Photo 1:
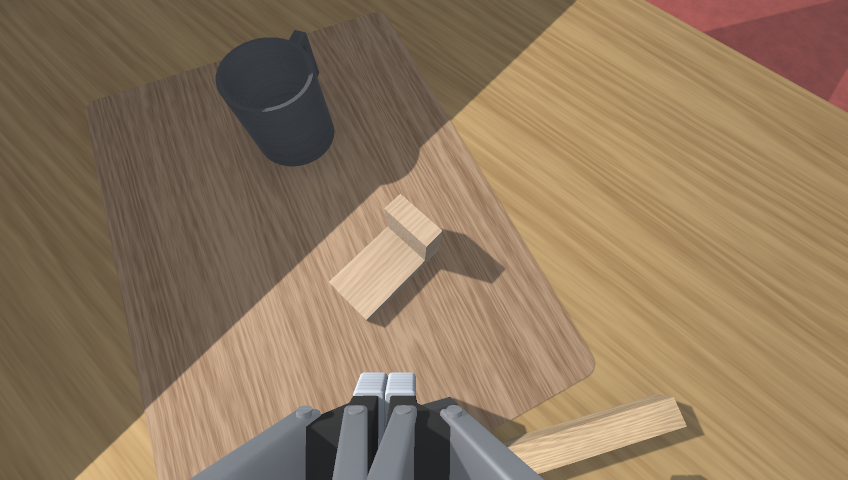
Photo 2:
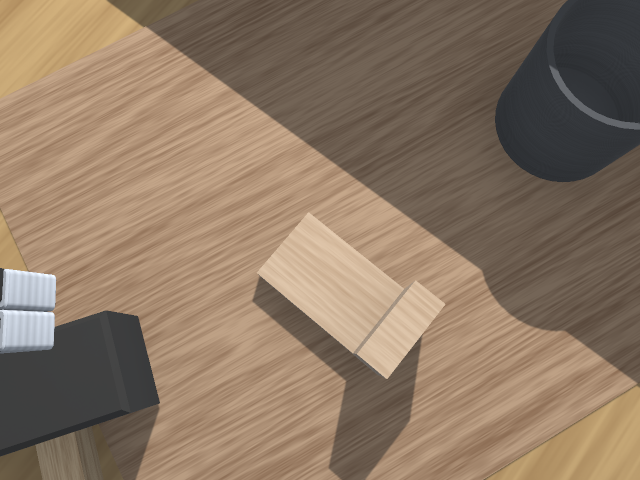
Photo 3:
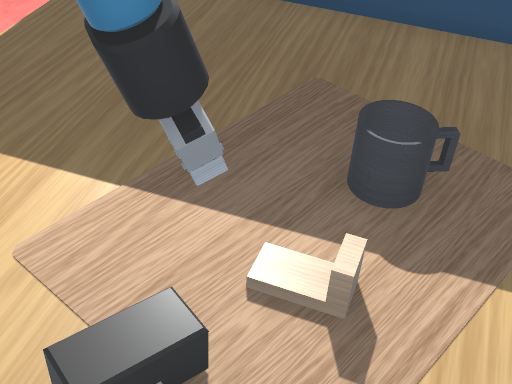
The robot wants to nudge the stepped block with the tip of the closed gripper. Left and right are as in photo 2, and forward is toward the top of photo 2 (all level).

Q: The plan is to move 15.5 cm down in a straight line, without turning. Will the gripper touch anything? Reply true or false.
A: true
